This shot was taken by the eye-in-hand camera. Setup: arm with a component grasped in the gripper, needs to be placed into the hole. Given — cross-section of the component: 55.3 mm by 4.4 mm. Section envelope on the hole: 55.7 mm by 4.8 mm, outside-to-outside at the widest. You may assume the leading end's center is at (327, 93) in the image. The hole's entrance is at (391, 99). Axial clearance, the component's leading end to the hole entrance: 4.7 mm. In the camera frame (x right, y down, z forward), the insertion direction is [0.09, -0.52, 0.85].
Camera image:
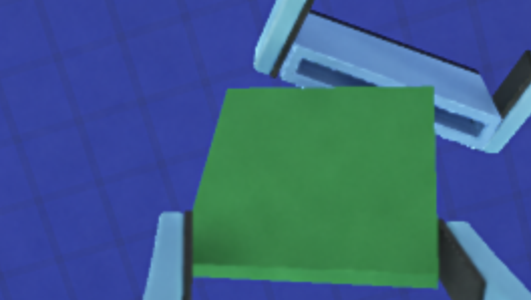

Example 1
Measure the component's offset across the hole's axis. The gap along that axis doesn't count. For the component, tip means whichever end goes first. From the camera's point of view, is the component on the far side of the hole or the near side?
The near side

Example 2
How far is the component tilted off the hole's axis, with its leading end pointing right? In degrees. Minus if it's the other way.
9

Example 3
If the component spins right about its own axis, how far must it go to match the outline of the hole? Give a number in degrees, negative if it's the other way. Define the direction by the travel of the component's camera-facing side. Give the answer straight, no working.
27

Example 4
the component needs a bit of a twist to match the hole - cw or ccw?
cw

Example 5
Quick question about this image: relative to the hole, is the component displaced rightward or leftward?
It's displaced leftward.

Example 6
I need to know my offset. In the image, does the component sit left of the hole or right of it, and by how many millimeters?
Left of it, 16.5 mm

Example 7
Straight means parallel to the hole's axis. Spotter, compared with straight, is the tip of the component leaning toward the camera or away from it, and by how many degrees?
Toward the camera, 7°

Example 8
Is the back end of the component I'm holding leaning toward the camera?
No.

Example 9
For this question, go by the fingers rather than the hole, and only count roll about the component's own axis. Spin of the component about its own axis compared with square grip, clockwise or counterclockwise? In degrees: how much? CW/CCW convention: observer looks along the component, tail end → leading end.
counterclockwise, 11°

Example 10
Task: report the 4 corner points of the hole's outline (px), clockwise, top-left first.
(302, 59), (486, 125), (478, 139), (295, 73)

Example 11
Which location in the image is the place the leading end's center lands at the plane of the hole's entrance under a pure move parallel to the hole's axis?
(326, 85)

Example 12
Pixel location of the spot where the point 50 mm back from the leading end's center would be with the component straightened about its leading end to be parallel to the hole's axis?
(340, 195)

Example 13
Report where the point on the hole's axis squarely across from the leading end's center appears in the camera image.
(393, 107)
